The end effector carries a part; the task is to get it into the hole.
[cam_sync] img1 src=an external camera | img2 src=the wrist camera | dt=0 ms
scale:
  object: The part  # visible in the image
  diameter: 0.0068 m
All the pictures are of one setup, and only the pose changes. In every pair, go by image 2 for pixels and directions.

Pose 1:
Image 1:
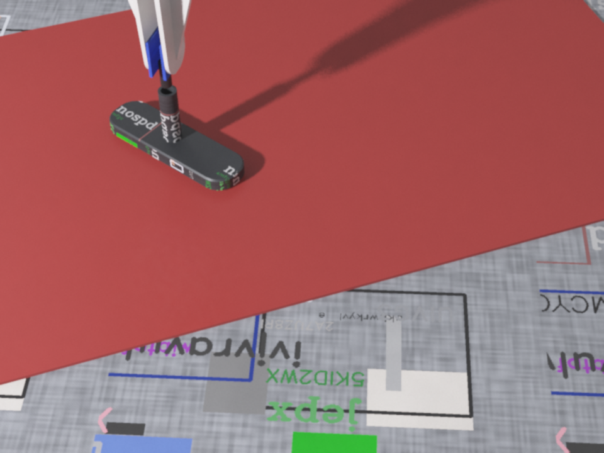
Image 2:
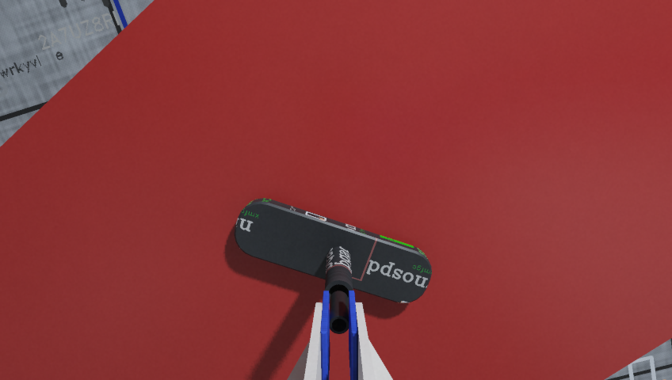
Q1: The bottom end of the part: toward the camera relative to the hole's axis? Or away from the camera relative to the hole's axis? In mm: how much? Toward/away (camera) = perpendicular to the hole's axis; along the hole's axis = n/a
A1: 0 mm
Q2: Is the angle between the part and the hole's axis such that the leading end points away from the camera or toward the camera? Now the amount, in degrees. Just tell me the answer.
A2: 0°

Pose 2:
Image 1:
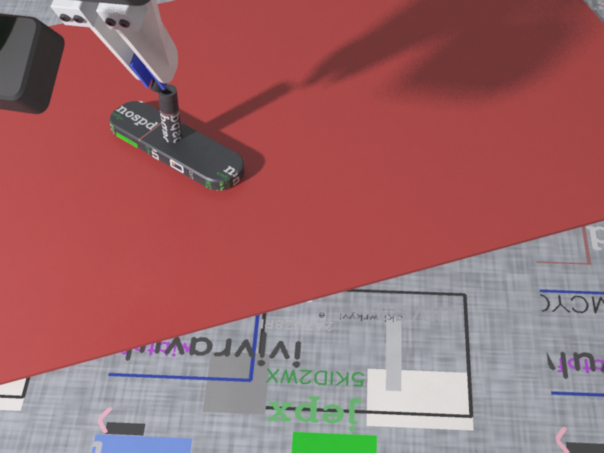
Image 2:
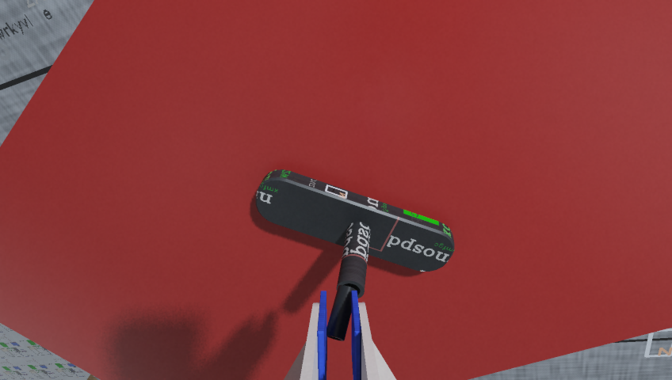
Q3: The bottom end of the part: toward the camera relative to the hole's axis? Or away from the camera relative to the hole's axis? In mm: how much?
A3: toward, 13 mm
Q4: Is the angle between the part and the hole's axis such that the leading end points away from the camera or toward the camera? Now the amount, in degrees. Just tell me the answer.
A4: toward, 25°

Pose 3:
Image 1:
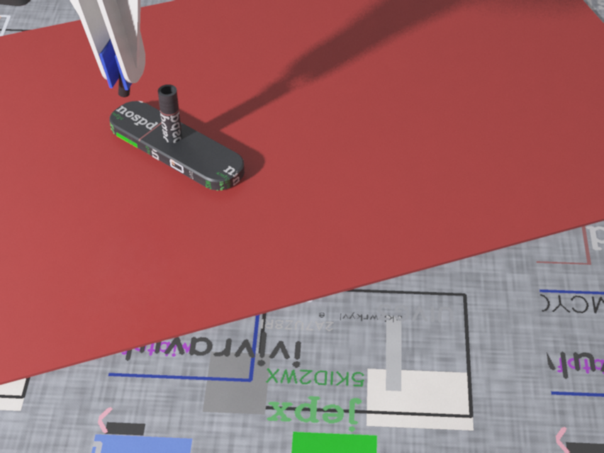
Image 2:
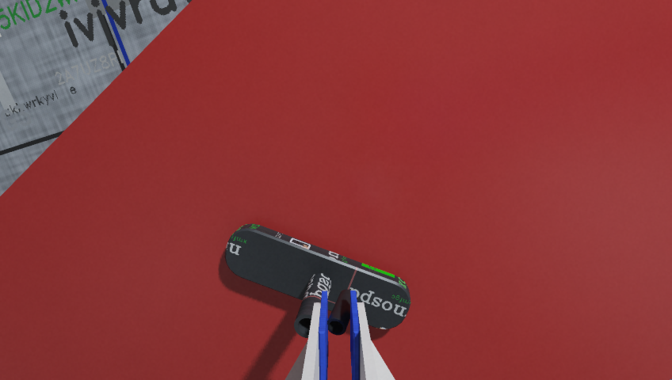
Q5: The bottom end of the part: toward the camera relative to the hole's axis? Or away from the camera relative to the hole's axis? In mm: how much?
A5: toward, 23 mm
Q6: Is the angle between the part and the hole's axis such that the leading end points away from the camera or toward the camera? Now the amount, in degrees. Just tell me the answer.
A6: toward, 6°
